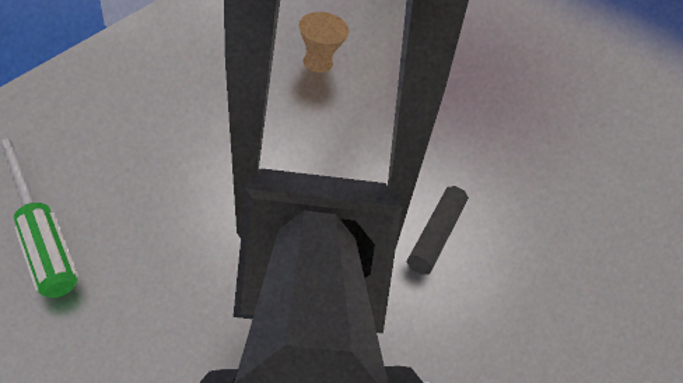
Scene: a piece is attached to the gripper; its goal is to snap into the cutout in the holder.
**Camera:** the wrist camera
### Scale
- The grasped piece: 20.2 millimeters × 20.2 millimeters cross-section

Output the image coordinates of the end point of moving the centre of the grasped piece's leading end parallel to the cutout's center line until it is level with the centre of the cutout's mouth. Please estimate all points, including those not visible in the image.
[315, 245]
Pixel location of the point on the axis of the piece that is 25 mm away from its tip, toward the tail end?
[314, 280]
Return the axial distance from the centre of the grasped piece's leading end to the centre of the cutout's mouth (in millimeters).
3.9
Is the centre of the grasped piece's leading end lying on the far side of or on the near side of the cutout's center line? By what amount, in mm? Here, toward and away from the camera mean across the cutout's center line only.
2.9 mm to the near side
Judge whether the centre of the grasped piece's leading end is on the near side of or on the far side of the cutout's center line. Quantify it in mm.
2.9 mm to the near side
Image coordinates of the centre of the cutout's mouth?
[335, 255]
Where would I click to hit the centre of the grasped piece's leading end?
[315, 249]
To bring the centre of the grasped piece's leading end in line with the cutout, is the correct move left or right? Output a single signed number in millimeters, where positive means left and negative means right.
-5.3
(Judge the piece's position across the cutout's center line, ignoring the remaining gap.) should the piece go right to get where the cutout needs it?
yes
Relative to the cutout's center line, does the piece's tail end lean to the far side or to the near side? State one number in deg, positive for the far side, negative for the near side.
-0.1
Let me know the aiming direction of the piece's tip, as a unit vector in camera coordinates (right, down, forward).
[-0.02, -0.18, 0.98]
